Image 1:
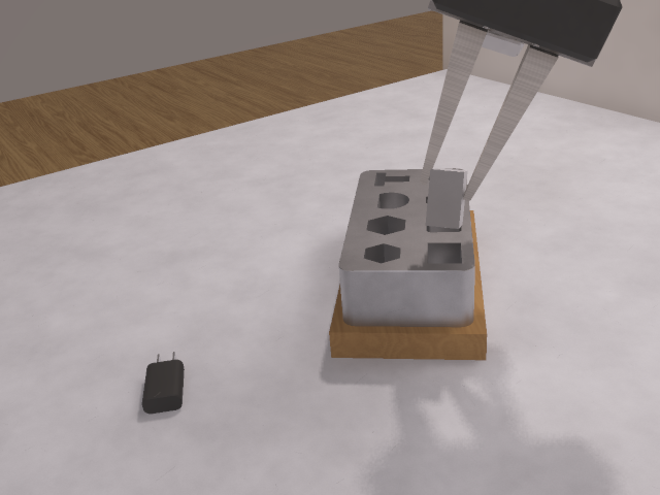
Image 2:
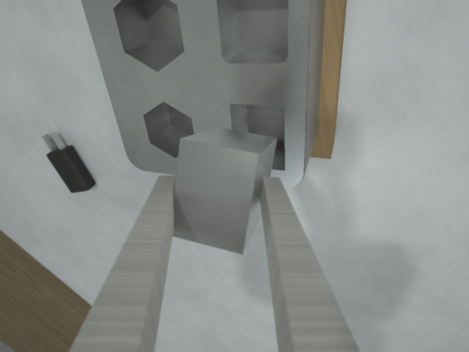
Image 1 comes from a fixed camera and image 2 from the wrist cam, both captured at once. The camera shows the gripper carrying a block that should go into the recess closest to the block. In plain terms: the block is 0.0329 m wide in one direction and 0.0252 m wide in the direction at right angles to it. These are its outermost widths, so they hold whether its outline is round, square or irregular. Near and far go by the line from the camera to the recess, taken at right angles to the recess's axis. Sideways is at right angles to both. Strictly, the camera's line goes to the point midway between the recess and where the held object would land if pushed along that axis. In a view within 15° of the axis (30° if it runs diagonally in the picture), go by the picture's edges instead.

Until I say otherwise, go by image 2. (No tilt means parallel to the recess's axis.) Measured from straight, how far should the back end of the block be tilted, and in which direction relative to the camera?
20°, away from the camera
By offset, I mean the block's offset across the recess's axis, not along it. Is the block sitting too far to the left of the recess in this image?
No
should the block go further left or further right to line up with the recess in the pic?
further left
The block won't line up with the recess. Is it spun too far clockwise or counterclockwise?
It's spun 8° too far clockwise.
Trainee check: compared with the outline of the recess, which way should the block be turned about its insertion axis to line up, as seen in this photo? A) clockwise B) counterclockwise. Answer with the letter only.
B
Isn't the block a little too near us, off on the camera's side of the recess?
No
